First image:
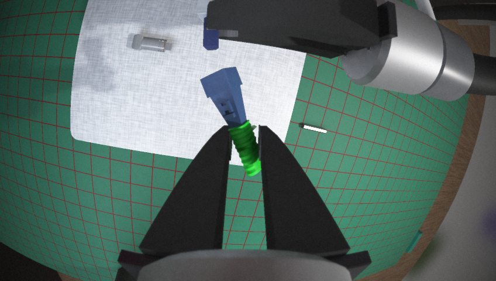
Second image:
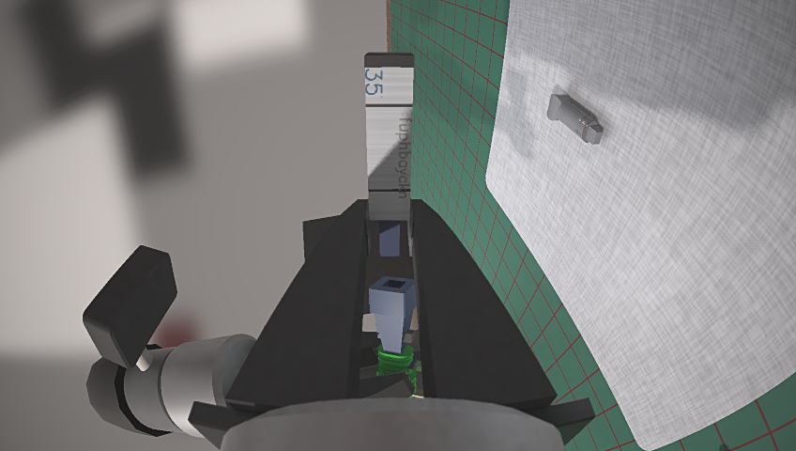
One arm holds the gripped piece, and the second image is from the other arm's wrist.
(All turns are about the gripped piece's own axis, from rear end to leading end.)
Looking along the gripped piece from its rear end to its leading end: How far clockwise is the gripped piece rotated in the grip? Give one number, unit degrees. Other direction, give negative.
-22.6
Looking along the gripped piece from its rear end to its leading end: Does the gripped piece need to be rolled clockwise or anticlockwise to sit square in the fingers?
Clockwise
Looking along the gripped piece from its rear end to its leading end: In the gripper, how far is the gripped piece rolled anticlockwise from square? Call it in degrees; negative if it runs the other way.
+22.6
